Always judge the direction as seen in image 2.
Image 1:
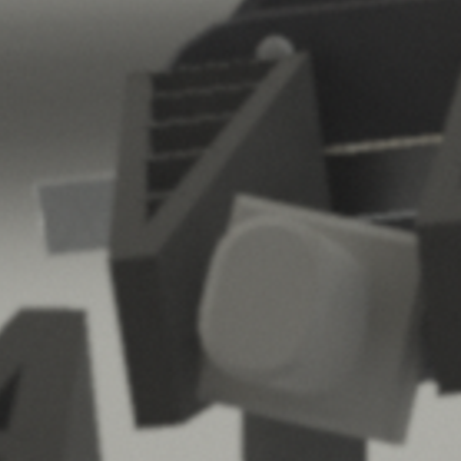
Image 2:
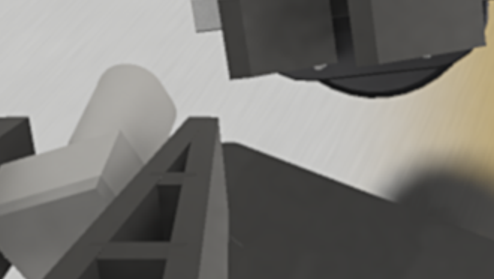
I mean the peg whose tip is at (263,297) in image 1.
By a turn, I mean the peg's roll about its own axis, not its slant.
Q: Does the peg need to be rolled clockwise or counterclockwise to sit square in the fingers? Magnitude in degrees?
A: Clockwise, 19°
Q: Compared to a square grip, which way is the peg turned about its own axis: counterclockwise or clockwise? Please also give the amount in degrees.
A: Counterclockwise, 19°
